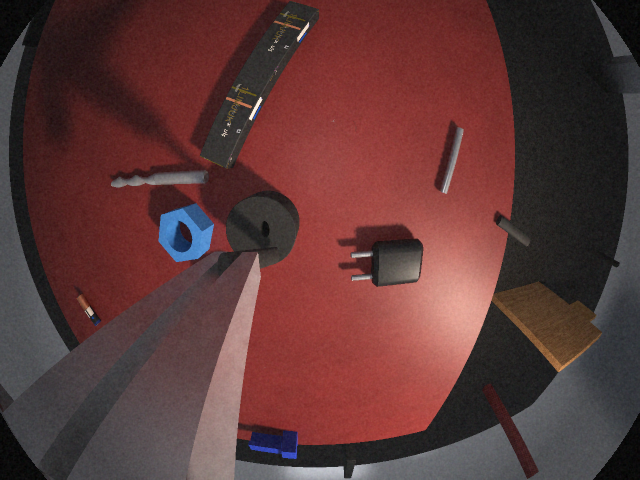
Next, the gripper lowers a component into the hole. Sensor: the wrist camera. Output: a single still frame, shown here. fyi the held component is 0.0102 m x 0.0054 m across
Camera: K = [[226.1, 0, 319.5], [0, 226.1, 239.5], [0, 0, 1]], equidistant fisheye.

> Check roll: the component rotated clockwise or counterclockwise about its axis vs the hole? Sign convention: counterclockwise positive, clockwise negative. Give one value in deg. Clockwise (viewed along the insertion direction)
-1
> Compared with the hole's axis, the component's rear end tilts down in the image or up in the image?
Up
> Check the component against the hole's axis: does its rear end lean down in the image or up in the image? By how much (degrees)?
Up, 19°
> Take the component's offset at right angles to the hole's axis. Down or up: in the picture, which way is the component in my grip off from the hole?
down
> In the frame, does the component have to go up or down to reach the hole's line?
It has to go up in the frame.
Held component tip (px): (275, 255)
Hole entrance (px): (264, 229)
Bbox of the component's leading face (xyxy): [271, 246, 279, 263]
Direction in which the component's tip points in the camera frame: [0.13, -0.01, 0.99]
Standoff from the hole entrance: 5.4 mm
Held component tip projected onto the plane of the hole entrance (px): (276, 251)
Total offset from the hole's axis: 16.2 mm
